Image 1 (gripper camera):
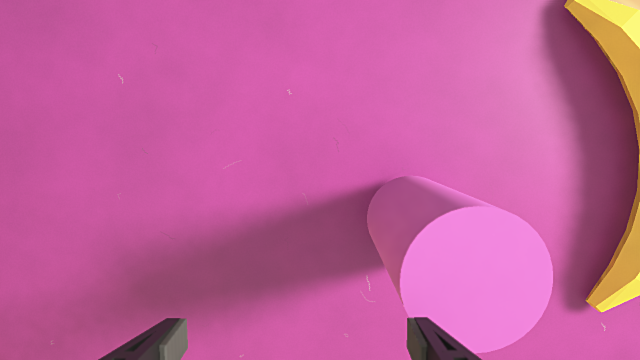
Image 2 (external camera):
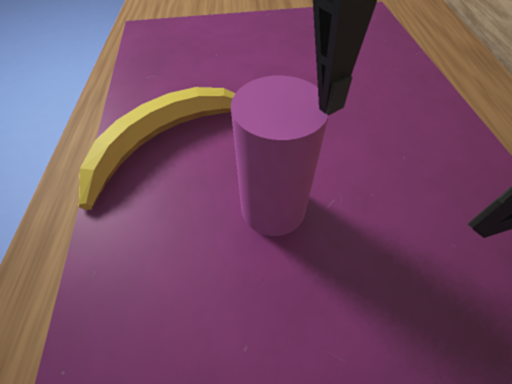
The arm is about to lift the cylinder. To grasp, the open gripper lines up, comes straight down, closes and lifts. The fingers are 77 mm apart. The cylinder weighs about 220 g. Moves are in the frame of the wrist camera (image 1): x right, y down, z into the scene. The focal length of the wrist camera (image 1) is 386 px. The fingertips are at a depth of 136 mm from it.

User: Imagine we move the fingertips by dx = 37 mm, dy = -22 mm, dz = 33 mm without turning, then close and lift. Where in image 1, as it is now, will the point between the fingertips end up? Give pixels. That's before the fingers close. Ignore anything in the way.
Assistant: (386, 251)

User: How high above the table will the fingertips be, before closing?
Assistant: 73 mm

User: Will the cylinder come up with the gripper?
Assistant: No.
